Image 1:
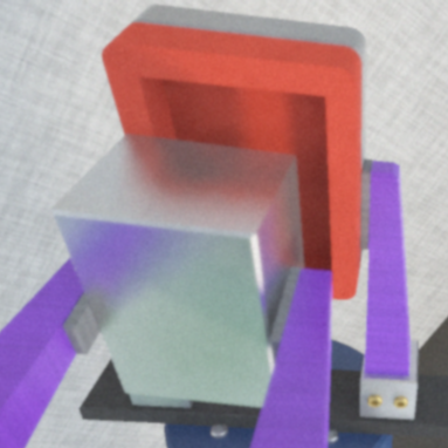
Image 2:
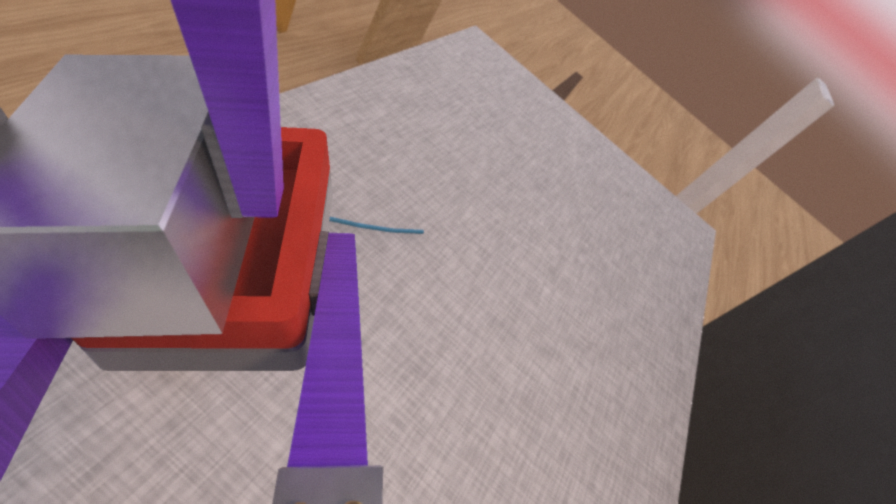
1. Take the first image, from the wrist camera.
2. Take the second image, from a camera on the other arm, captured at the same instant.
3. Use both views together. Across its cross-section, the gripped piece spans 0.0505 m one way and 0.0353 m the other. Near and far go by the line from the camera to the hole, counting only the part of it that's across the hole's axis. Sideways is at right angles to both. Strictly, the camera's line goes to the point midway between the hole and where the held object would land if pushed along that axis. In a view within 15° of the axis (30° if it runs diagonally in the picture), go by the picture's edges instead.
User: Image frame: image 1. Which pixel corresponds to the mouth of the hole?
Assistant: x=249, y=194
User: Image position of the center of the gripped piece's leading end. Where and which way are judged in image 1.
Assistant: x=229, y=238
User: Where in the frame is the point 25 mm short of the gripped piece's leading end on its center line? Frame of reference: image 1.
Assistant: x=189, y=309
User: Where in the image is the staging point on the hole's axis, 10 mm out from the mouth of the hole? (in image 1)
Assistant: x=238, y=220
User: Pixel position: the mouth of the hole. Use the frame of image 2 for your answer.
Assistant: x=211, y=206
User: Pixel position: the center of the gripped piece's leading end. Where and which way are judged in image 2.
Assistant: x=168, y=238
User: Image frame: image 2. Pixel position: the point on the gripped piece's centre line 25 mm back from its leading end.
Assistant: x=116, y=147
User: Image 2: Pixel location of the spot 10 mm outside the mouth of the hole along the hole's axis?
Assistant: x=199, y=175
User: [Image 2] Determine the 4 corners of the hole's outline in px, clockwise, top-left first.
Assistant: x=164, y=135, x=303, y=142, x=270, y=296, x=87, y=293
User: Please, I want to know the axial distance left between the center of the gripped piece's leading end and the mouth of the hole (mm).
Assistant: 1.8 mm
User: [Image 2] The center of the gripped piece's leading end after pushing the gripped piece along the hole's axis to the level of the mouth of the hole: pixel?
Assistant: x=171, y=244
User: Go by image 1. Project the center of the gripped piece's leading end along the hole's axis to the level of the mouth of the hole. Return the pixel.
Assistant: x=231, y=233
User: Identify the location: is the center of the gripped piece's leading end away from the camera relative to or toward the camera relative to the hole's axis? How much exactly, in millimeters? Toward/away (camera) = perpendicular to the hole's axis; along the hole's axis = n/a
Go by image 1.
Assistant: Away, 13.3 mm
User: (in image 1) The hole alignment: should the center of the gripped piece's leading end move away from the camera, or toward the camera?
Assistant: Toward
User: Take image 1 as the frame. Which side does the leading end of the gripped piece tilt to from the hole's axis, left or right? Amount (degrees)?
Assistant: Right, 4°
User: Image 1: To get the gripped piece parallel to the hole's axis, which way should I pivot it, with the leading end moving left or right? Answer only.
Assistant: Left
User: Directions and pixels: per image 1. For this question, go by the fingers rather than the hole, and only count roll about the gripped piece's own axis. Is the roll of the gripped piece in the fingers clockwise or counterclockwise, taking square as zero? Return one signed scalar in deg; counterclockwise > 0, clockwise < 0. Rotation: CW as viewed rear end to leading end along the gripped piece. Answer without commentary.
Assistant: 0
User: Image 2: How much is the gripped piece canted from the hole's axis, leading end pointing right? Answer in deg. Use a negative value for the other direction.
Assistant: 3
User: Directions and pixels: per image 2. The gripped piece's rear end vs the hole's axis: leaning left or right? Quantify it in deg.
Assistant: Left, 3°
